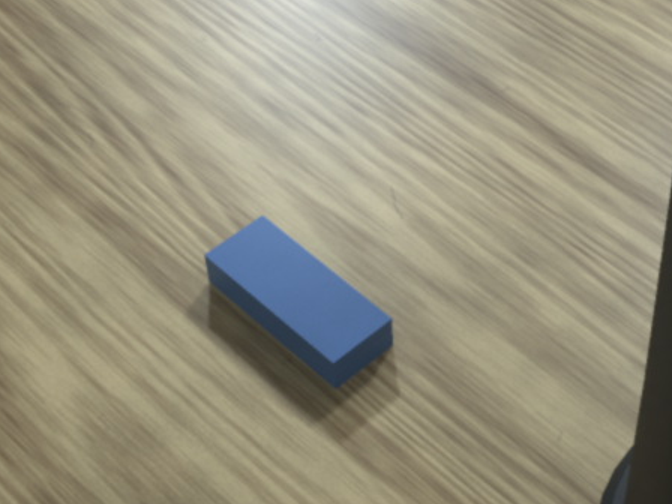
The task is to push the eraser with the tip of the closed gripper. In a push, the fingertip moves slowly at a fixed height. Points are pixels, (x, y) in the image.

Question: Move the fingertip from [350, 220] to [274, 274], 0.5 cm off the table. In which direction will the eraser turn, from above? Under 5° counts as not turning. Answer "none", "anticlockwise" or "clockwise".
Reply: anticlockwise
